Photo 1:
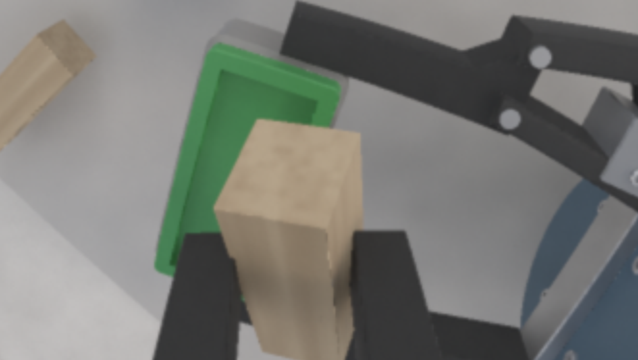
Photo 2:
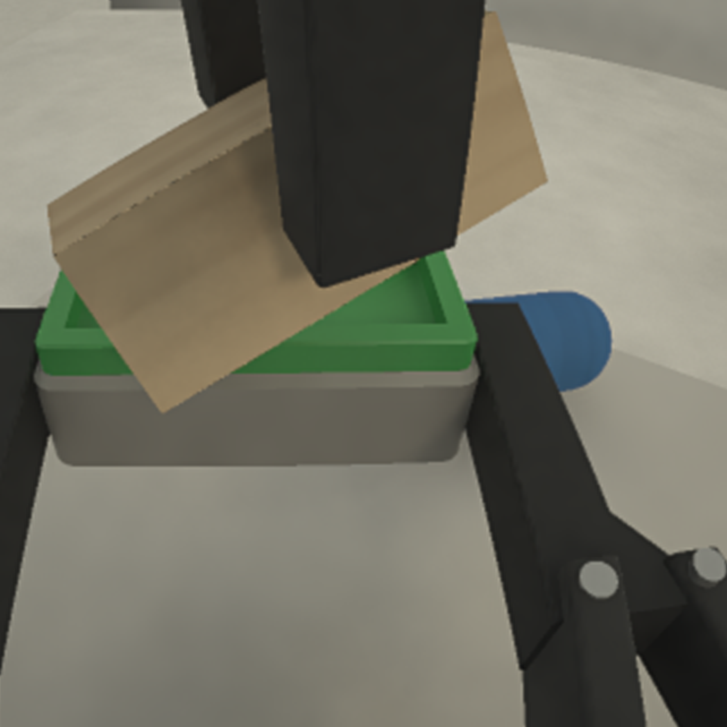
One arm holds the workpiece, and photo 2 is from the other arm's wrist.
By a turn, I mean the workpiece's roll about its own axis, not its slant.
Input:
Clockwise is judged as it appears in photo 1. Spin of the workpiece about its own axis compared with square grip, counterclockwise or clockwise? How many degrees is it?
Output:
Counterclockwise, 5.8°
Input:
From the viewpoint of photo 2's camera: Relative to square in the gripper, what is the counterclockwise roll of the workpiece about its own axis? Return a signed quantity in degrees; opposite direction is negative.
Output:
5.8
